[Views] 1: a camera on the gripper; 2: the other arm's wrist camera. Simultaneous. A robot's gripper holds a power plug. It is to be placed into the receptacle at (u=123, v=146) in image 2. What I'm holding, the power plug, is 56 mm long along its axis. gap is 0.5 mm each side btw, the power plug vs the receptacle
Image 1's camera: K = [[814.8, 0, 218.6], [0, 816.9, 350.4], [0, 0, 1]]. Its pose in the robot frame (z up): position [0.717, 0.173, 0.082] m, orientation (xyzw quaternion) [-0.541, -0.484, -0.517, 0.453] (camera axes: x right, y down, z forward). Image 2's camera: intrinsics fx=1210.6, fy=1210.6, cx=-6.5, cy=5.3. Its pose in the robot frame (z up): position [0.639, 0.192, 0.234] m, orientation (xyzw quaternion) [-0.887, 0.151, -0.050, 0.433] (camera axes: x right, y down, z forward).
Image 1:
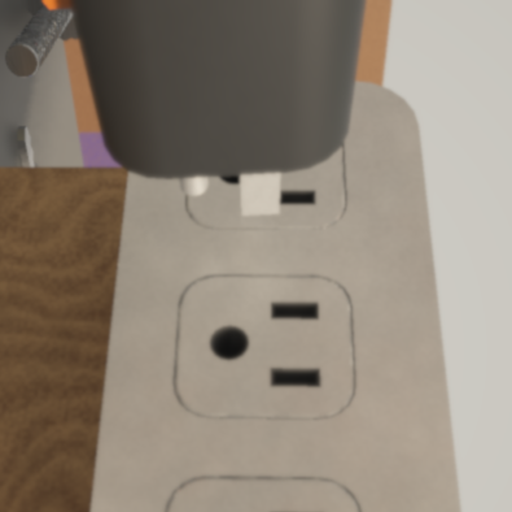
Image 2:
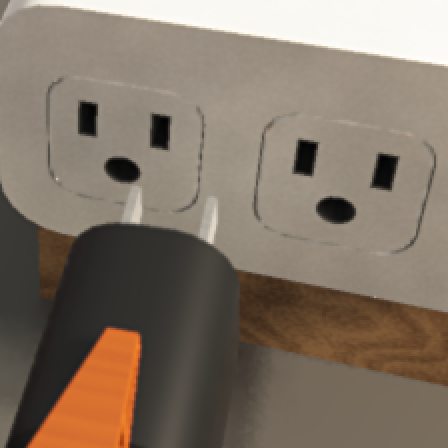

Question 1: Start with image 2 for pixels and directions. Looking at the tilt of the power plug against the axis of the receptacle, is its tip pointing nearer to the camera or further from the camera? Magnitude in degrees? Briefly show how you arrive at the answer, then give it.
Tip at (175, 224)
30 mm back along its center line: (139, 369)
If it were straight, that would be at (139, 369)
The difference has a component of 0.0 px nearer to the camera
At about 3.85 px/mm, that's 0.0 / 3.85 = 0.0 mm
Its back end leans asin(0.0 / 30) = 0° that way
Final answer: 0 degrees
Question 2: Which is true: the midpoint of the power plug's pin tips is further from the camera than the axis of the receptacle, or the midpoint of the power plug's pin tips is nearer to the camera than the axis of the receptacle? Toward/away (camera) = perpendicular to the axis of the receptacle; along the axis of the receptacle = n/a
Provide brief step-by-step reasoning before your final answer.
Image 2: tip at (175, 224), receptacle at (123, 146)
Image 1: tip at (228, 184), receptacle at (265, 170)
Let g be the gap along the axis, d the offset away from image 2's camera, and s the offset to the right in image 2
s ≈ 12.1 mm
In image 2 it looks 9.8 mm out along the axis: 0.72 g + 0.69 d - 0.03 s = 9.8
In image 1 it looks -6.5 mm across the axis (right is positive): -0.99 d - 0.15 s = -6.5
Solving: g = 9.6 mm, d = 4.7 mm
Final answer: Further
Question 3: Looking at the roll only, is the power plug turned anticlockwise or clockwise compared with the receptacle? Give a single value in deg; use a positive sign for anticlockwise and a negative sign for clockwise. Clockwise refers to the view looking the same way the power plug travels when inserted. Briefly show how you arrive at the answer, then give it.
Across its tip, its midline runs from (134, 218) to (217, 230)
Matched to the receptacle, that would run from (134, 216) to (216, 232)
So it's rolled about 4° anticlockwise
Final answer: +4
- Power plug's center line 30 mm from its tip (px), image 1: (221, 44)
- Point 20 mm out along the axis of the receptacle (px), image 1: (266, 91)
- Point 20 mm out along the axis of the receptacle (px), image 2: (96, 231)
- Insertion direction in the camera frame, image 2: [0.29, -0.60, 0.74]
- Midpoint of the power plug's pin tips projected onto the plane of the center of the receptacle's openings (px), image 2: (185, 184)
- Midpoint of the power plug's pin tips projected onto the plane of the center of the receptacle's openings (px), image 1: (230, 218)
